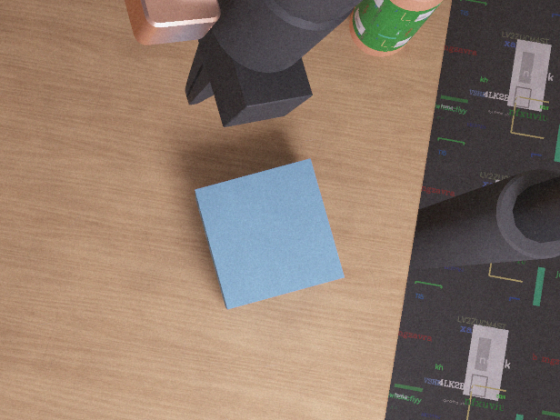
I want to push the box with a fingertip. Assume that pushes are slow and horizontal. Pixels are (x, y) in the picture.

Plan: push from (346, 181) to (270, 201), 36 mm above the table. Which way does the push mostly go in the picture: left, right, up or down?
left

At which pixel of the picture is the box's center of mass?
(266, 235)

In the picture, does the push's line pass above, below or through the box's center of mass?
Above it

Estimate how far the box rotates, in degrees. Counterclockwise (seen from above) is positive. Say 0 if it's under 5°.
18
